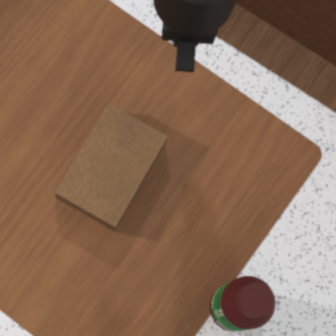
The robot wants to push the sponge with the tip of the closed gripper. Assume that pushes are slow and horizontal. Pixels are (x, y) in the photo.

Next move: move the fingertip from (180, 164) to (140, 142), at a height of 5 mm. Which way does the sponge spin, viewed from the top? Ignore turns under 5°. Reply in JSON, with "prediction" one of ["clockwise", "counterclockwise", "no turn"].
{"prediction": "counterclockwise"}

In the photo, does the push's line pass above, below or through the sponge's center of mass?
Above it

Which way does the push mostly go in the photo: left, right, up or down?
left
